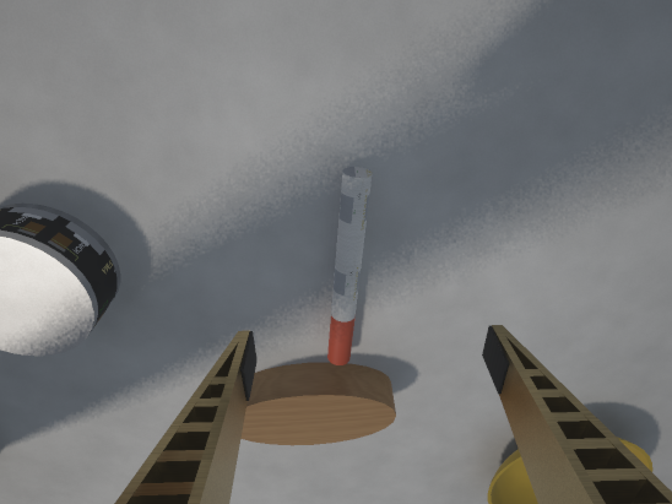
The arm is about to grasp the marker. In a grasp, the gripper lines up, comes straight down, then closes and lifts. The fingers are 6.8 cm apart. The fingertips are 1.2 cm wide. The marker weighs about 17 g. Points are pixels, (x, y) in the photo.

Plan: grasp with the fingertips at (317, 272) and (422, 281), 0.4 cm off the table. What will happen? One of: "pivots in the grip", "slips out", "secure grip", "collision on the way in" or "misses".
secure grip
